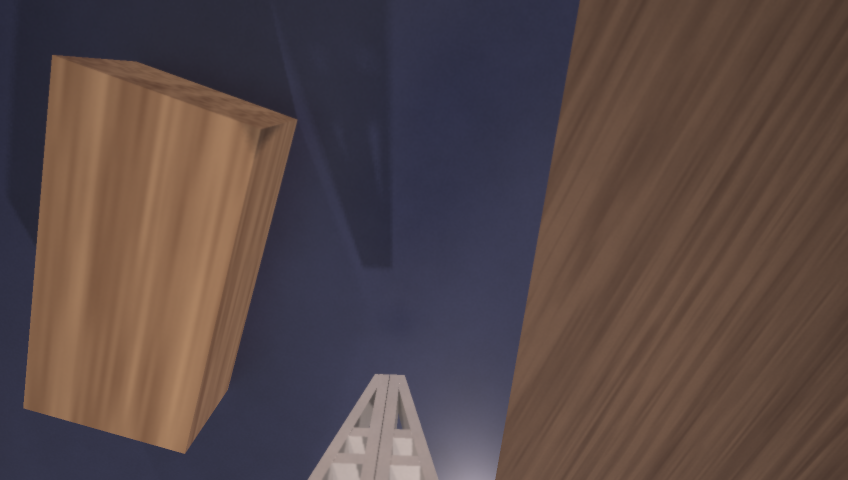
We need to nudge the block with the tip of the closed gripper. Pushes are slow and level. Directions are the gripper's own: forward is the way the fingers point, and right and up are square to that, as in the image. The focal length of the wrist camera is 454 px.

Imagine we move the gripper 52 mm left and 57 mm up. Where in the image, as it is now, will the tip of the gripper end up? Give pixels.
(202, 204)

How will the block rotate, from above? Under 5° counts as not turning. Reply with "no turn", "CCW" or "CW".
CCW
